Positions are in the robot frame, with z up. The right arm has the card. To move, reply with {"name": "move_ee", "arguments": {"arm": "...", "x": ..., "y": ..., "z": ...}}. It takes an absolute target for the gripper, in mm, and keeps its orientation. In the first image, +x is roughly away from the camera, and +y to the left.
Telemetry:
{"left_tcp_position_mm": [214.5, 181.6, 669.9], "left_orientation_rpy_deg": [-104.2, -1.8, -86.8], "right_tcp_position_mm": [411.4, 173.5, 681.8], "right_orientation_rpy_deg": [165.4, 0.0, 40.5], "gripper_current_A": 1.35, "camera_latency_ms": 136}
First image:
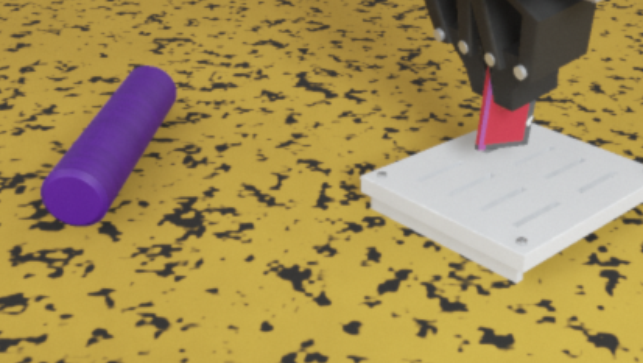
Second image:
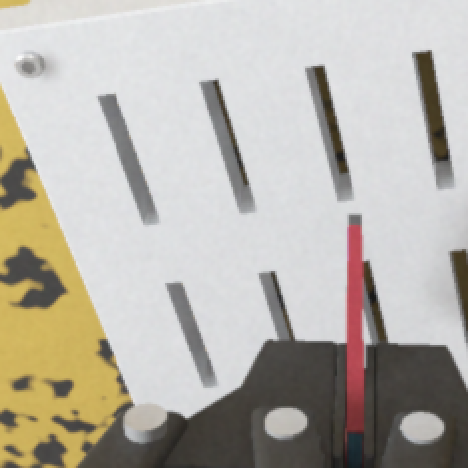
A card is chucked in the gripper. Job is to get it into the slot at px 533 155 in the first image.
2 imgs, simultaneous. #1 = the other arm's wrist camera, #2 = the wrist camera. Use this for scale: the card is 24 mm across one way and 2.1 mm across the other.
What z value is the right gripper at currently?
681.8
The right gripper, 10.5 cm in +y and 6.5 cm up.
{"name": "move_ee", "arguments": {"arm": "right", "x": 411.4, "y": 278.5, "z": 746.8}}
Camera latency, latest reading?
136 ms
